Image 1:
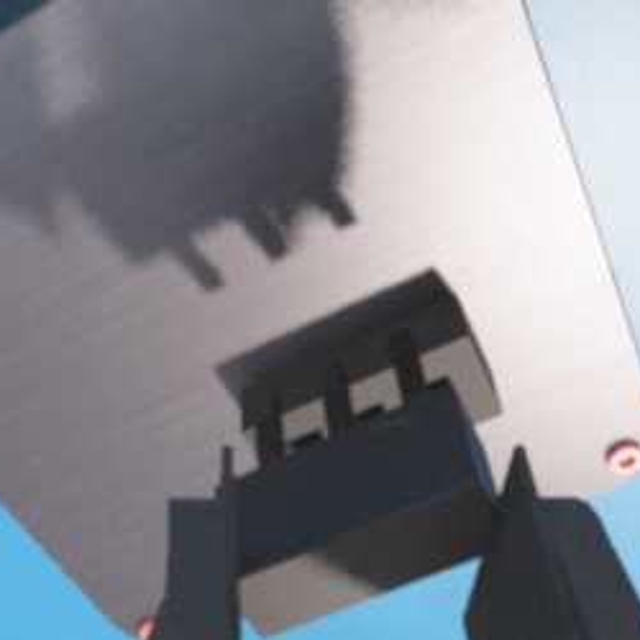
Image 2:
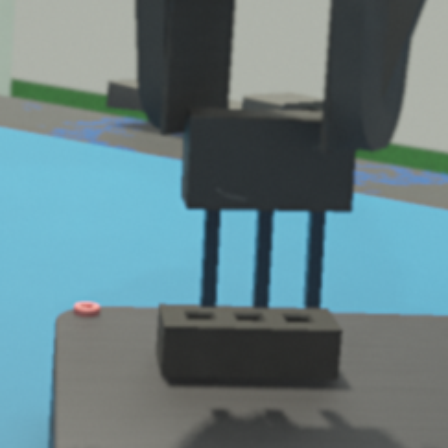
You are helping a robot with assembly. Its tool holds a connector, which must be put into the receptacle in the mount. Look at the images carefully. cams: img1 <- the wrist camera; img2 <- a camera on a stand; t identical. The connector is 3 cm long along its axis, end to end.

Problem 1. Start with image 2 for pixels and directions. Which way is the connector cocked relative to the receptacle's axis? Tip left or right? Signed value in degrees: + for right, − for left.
1
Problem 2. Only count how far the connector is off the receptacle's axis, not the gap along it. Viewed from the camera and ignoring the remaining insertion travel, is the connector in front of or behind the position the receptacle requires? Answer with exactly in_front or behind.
in_front
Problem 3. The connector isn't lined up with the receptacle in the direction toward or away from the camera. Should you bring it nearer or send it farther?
Farther
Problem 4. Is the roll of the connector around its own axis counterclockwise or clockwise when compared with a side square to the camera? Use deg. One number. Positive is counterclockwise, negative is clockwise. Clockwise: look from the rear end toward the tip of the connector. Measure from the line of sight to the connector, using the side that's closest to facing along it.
9
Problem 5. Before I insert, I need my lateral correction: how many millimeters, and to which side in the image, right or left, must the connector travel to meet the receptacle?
1.6 mm, left
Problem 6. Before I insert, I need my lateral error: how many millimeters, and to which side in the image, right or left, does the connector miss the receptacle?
1.6 mm, right
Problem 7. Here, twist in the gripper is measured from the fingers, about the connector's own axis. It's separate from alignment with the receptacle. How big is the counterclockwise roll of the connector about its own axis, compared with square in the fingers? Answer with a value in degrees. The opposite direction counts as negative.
30
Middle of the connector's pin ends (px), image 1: x=332, y=371
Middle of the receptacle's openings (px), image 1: x=371, y=423
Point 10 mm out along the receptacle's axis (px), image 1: x=379, y=479
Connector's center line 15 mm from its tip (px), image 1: x=346, y=461
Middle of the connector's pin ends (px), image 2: x=260, y=306
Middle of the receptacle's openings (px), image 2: x=249, y=316
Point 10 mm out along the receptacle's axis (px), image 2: x=253, y=256
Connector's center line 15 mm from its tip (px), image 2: x=265, y=209
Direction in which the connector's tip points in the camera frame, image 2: [-0.06, 0.99, 0.11]
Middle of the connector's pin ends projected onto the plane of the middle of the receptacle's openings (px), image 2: x=257, y=341
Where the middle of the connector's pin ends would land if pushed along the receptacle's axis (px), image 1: x=329, y=342
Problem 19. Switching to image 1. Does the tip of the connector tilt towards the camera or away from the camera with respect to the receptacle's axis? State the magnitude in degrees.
0°
